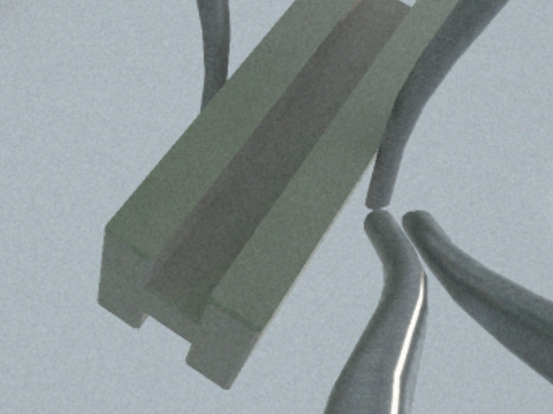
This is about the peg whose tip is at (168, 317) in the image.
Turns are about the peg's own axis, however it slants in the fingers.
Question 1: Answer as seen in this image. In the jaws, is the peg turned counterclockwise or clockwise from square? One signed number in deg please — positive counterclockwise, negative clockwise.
-17

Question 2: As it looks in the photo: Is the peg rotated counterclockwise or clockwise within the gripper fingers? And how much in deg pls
Clockwise, 17°

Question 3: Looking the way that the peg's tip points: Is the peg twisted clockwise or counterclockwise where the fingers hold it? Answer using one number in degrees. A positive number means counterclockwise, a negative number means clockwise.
17
